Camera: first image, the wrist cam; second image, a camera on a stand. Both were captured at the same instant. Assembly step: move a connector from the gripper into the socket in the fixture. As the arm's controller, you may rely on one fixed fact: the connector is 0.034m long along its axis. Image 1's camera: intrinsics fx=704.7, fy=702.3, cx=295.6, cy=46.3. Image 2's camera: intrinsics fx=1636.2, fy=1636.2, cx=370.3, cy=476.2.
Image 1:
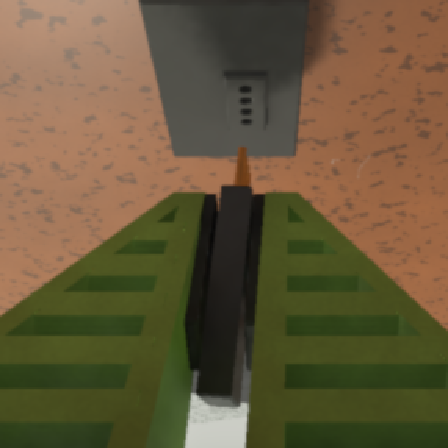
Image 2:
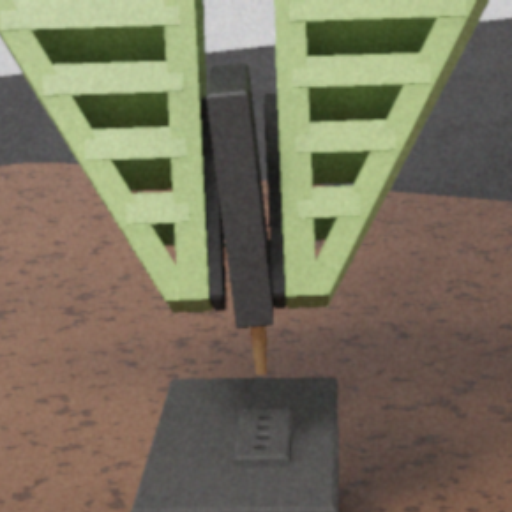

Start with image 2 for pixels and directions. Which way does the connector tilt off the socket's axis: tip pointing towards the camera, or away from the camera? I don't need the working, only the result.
away
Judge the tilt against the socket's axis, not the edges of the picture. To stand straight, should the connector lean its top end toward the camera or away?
away
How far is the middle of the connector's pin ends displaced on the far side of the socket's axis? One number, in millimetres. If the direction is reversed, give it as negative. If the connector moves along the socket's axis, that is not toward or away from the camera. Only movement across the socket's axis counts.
-0.3
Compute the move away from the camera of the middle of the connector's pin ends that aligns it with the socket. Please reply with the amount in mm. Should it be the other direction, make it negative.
+0.3
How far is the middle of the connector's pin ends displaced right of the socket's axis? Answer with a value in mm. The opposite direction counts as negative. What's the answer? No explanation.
0.0
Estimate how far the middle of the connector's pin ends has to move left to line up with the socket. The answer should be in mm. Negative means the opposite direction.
0.0
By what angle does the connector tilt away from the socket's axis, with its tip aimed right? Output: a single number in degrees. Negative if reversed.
+5
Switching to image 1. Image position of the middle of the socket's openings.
(246, 106)
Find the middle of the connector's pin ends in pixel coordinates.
(244, 161)
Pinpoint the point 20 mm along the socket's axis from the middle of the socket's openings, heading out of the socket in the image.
(243, 221)
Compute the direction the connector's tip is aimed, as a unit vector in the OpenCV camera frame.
[0.06, -0.85, 0.52]
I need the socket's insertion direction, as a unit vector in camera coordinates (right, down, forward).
[-0.02, -0.82, 0.58]
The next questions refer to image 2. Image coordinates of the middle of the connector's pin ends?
(261, 356)
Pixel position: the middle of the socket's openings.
(264, 431)
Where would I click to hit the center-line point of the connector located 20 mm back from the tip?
(242, 199)
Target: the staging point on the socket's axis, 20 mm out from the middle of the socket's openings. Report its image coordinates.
(259, 276)
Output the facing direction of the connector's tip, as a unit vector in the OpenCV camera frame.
[0.08, 0.89, 0.44]
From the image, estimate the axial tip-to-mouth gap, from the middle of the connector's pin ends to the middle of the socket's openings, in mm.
9.9
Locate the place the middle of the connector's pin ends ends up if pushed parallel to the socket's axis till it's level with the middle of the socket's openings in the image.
(264, 432)
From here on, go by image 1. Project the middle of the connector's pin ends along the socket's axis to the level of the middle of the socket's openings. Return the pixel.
(246, 107)
